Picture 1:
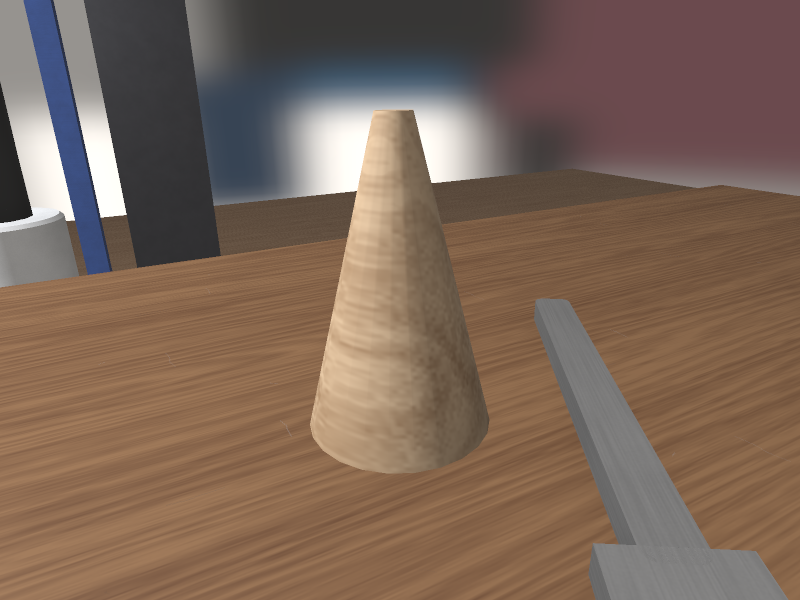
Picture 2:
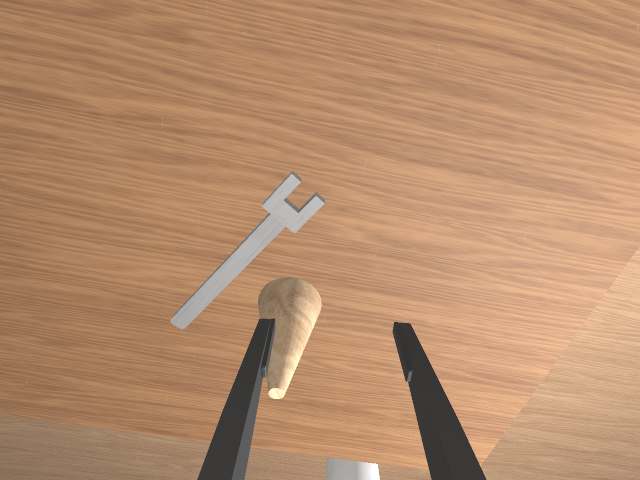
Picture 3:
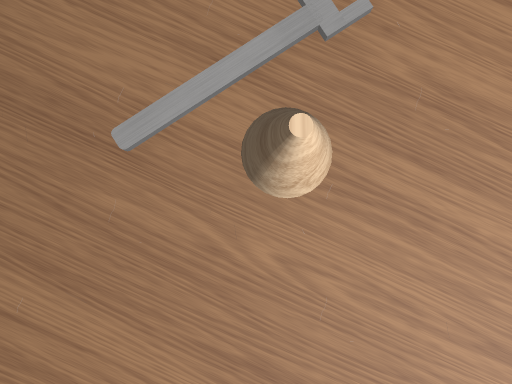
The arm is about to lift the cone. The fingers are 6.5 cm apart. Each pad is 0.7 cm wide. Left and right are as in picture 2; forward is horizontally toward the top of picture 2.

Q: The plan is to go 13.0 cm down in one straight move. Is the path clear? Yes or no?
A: No
